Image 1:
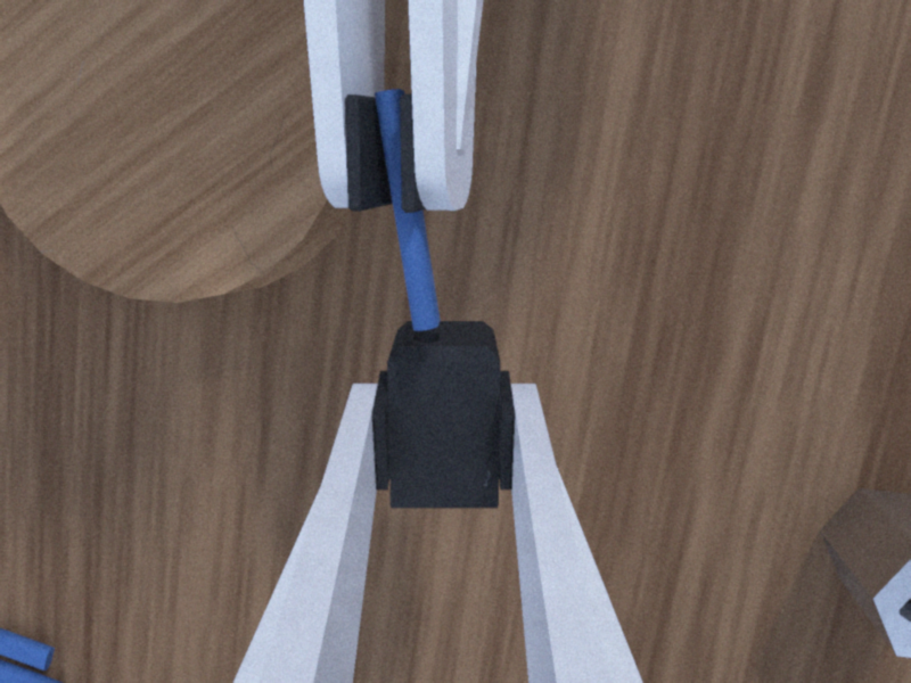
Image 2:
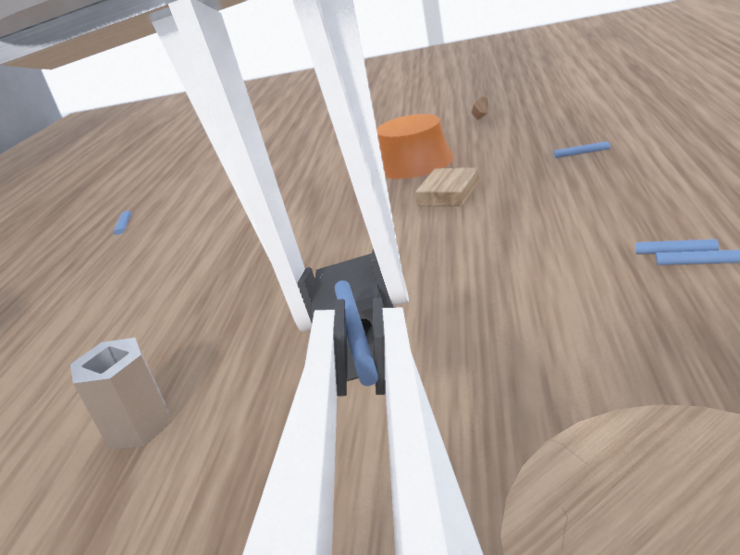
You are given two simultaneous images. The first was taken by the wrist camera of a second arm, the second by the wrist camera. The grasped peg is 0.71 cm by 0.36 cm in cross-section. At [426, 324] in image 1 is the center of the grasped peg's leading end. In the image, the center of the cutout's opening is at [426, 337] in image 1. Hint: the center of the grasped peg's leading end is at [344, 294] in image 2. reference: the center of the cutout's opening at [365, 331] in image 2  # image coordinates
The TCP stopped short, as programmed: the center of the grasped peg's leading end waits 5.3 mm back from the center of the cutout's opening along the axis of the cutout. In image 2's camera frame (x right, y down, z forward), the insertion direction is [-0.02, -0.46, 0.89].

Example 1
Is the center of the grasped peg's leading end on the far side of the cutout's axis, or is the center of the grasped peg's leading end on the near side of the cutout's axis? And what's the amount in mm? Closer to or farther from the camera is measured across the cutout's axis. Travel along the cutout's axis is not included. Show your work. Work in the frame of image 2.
Image 2: tip at [344, 294], cutout at [365, 331]
Image 1: tip at [426, 324], cutout at [426, 337]
Let g be the gap along the axis, d the offset away from image 2's camera, and s the offset to the right in image 2
s ≈ -5.1 mm
In image 2 it looks -8.8 mm out along the axis: 0.53 g + 0.85 d + 0.02 s = -8.8
In image 1 it looks 1.8 mm out along the axis: 0.97 g + 0.22 d + 0.08 s = 1.8
Solving: g = 5.4 mm, d = -13.6 mm
So: 13.6 mm to the near side
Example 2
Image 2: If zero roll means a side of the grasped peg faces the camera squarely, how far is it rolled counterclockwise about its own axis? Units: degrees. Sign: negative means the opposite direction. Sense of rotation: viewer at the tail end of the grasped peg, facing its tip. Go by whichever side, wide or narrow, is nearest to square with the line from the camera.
1
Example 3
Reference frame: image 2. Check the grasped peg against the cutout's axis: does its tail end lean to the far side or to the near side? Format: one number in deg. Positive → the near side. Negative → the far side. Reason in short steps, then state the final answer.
Tip at [344, 294]
30 mm back along its center line: [364, 363]
If it were straight, that would be at [342, 369]
The difference has a component of 5.0 px to the near side
At about 4.31 px/mm, that's 5.0 / 4.31 = 1.2 mm
Its tail end leans asin(1.2 / 30) = 2° that way, so its tip points to the far side
So: 2
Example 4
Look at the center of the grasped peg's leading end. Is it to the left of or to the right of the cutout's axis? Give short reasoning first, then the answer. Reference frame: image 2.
Tip at [344, 294], cutout at [365, 331]
Gap along the axis ≈ 5.3 mm
Pushed straight in, it lands at [344, 283]
Its miss has a component of 20.7 px left
Scale that way ≈ 4.09 px/mm
Offset = 20.7 / 4.09 = 5.1 mm
So: Left
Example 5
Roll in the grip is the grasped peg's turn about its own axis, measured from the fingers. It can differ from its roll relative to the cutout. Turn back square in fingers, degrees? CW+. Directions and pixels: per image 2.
+13°
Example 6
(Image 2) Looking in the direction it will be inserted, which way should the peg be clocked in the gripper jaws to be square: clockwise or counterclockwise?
Clockwise
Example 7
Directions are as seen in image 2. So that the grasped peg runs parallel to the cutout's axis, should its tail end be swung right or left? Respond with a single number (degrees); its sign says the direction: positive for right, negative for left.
-8
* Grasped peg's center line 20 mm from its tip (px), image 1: [404, 185]
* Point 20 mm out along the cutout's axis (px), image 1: [425, 213]
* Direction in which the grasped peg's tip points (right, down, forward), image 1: [0.15, 0.96, 0.23]
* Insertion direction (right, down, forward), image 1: [0.00, 0.97, 0.24]
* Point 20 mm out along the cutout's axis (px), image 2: [366, 379]
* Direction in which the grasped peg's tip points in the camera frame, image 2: [-0.16, -0.42, 0.89]
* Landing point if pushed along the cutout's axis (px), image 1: [427, 360]
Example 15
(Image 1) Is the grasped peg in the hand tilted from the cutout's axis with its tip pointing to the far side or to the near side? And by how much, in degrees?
1 degree to the near side
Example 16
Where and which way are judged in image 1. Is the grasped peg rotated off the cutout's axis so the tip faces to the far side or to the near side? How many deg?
1 degree to the near side
